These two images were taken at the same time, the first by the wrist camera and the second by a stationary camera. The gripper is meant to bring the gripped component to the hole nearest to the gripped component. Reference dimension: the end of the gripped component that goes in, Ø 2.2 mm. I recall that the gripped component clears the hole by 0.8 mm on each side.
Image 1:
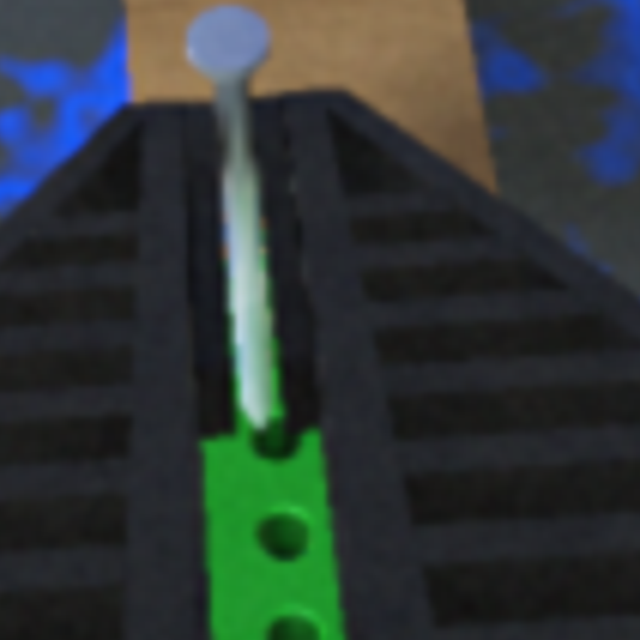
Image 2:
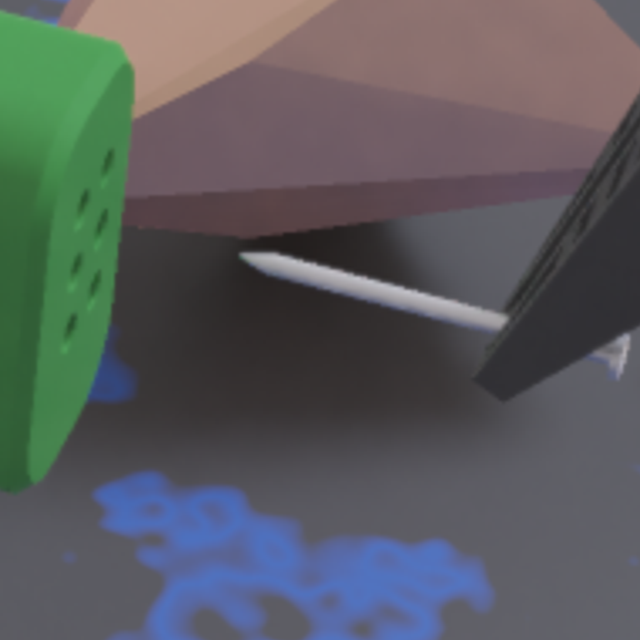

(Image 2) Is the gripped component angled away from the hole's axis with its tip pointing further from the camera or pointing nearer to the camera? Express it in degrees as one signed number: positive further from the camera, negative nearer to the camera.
0.0
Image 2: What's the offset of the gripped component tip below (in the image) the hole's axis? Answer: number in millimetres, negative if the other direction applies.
-1.1
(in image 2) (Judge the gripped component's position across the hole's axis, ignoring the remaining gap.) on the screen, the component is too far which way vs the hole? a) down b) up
b
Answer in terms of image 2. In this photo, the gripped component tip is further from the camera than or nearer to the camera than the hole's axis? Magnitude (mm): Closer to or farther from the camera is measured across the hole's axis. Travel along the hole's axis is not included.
further, 0.6 mm
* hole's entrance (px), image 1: (284, 533)
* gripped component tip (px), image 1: (260, 427)
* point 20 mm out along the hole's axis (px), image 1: (273, 380)
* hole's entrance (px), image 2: (100, 229)
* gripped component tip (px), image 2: (240, 256)
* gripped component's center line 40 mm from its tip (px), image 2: (609, 354)
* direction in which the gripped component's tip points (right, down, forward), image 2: [-0.96, -0.23, 0.18]
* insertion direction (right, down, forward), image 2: [-0.96, -0.23, 0.18]
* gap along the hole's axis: 15.0 mm
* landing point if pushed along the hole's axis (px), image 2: (104, 219)
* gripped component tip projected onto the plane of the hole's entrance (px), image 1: (269, 539)
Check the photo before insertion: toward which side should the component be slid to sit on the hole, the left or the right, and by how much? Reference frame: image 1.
The right, 1.2 mm
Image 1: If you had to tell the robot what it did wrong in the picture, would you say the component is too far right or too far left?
I'd say it's too far left.
